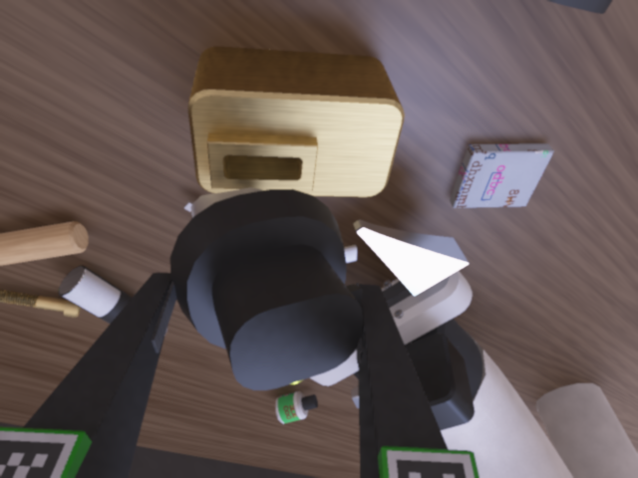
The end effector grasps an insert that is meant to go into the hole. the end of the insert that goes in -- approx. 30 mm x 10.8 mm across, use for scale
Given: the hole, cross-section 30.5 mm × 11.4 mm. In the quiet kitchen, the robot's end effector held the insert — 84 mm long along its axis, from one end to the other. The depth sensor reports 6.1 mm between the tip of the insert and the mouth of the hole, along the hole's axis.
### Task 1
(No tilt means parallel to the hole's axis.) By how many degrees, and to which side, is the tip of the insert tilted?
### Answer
15° to the left
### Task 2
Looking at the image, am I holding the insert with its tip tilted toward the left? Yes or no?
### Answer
Yes
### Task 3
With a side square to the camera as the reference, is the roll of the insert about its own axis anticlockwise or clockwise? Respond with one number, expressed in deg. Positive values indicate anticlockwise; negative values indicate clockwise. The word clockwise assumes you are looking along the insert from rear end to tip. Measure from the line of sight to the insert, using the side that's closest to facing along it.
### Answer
-17
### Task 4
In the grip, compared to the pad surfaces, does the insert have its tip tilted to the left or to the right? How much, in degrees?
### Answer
left, 23°
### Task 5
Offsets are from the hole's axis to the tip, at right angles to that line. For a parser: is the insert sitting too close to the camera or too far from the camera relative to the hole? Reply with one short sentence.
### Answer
It is too far from the camera.
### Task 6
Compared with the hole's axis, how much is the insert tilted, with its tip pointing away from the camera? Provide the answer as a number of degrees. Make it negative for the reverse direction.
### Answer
16
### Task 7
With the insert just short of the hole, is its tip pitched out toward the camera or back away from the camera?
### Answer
Back away from the camera
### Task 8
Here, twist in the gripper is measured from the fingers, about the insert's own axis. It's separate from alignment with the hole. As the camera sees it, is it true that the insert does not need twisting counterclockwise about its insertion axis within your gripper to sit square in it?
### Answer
Yes
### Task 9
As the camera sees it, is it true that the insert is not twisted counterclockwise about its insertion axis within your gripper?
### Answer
No
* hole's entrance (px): (263,168)
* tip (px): (228,200)
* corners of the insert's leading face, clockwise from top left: (198,196), (254,186), (256,204), (201,214)
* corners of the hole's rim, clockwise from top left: (222,154), (303,157), (301,181), (223,179)
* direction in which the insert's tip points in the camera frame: [-0.37, -0.48, 0.79]
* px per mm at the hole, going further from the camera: 2.1
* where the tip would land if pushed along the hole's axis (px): (229,190)
